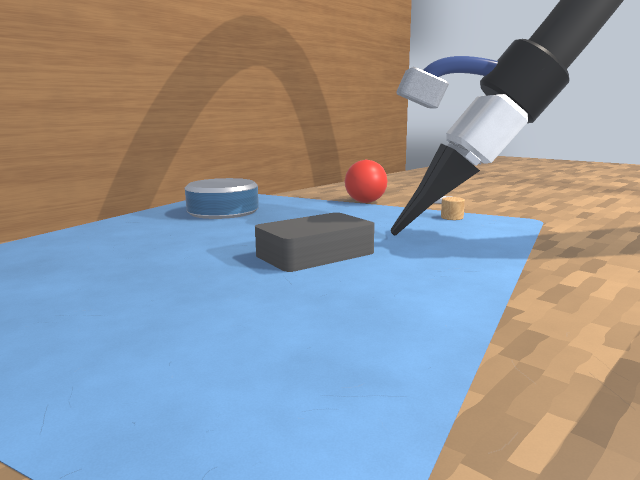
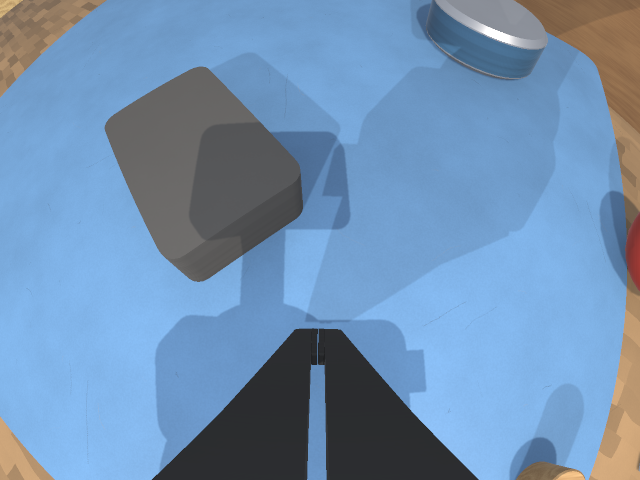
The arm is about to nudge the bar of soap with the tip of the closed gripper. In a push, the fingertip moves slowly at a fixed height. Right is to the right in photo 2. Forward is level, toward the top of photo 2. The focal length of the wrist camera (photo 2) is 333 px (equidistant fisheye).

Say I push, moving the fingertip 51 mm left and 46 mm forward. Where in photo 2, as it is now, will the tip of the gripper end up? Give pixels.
(194, 216)

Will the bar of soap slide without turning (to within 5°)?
No
